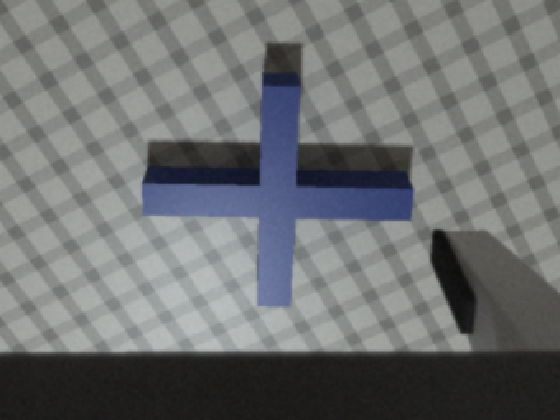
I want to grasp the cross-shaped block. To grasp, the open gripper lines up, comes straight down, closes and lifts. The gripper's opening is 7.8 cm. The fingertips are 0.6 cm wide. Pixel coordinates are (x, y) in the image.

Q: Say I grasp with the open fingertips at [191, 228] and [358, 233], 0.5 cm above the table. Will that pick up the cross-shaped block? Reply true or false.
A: true
